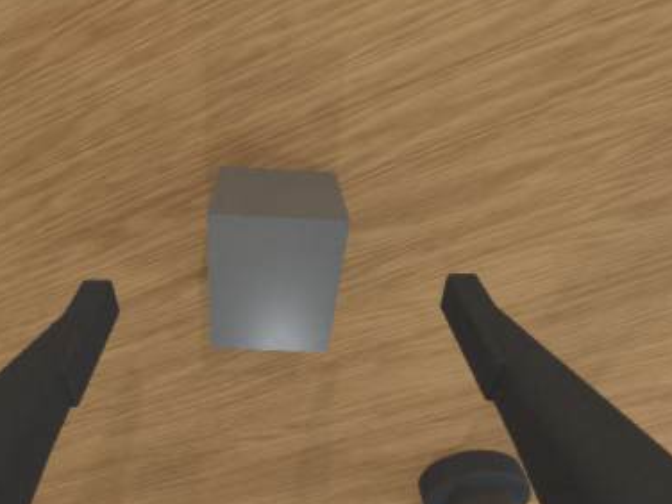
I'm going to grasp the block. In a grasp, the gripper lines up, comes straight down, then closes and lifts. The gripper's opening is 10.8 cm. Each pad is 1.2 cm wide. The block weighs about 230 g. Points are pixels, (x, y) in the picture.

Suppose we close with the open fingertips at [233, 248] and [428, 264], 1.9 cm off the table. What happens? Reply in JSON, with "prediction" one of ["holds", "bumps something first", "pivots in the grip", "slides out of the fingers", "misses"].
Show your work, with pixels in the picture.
Way in: a finger hits the block at [210, 272].
Answer: {"prediction": "bumps something first"}
